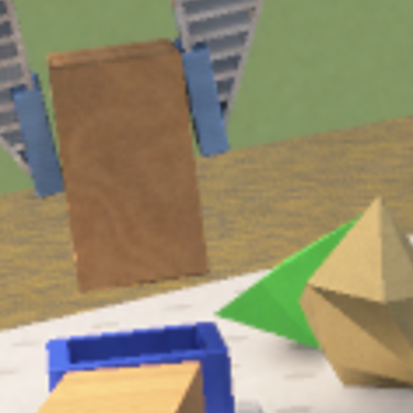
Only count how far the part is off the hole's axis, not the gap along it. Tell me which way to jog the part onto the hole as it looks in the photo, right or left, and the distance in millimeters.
Left, 2.9 millimeters
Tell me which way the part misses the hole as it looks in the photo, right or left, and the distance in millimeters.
Right, 2.9 millimeters
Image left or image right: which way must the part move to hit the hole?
Image left
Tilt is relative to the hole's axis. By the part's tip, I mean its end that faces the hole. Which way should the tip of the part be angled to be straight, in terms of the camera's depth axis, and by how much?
Toward the camera, 3°
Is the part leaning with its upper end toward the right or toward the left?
Its upper end is leaning toward the left.
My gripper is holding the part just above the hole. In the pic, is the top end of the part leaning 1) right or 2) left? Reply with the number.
2
